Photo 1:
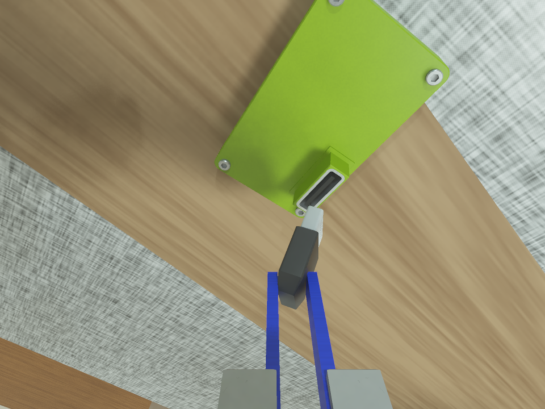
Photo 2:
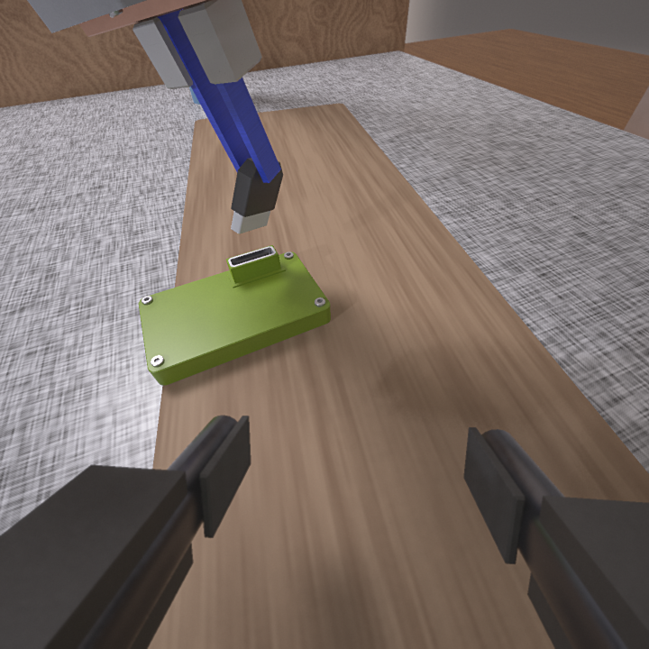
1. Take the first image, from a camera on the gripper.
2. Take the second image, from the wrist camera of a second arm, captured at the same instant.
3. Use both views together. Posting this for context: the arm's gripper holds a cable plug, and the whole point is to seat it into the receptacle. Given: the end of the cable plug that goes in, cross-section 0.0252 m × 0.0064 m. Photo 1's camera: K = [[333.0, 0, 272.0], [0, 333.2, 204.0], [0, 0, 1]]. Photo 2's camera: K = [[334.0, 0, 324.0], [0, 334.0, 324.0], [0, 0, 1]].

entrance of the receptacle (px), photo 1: (319, 191)
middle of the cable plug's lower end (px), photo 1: (315, 222)
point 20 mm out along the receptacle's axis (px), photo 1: (317, 219)
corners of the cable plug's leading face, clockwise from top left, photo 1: (308, 205), (323, 209), (322, 237), (309, 233)
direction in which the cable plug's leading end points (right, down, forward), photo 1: [0.37, -0.81, 0.46]
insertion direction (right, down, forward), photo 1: [0.15, -0.62, 0.77]
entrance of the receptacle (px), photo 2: (252, 256)
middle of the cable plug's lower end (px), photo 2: (249, 227)
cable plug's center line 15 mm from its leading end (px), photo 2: (255, 201)
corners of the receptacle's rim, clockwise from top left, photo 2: (229, 259), (270, 247), (274, 253), (232, 266)
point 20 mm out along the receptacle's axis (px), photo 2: (244, 226)
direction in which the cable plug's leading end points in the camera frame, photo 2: [-0.33, 0.73, 0.59]
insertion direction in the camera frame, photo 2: [0.04, 0.66, 0.75]
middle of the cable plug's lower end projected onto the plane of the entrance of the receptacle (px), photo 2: (256, 253)
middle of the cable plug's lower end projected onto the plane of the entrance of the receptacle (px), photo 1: (317, 196)
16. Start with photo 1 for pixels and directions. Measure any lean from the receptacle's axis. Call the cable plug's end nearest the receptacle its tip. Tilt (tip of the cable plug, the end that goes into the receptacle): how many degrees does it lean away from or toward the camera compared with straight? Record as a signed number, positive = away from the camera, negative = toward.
-20°
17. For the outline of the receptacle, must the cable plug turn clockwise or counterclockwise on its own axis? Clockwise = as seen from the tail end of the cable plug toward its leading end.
clockwise
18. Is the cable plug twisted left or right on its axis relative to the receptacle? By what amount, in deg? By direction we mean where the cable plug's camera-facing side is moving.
left, 34°
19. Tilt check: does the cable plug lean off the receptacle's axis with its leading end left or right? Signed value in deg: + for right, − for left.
14
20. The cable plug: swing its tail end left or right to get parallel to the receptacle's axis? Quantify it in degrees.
right, 14°
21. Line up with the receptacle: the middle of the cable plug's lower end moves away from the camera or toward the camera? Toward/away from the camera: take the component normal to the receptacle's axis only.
toward
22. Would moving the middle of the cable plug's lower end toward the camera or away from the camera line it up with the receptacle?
toward
